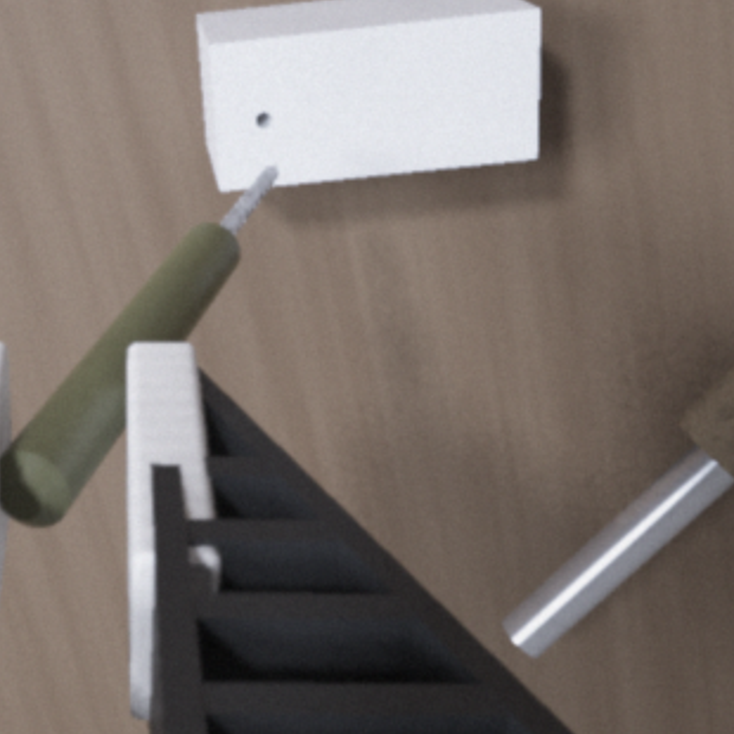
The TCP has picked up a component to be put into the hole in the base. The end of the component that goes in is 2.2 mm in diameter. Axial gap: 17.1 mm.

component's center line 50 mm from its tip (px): (164, 312)
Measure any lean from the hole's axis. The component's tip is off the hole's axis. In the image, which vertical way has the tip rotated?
Up
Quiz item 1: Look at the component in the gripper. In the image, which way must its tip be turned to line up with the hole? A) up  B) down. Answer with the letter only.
B
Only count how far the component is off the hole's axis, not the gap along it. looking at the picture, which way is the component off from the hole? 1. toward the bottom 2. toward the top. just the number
1
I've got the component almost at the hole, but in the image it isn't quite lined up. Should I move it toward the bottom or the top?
top
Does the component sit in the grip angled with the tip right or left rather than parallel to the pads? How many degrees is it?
right, 19°
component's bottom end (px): (276, 165)
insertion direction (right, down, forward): [0.01, -0.39, 0.92]
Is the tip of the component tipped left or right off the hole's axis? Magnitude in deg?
right, 19°
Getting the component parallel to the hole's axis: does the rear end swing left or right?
right
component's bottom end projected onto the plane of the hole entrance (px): (262, 135)
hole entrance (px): (263, 120)
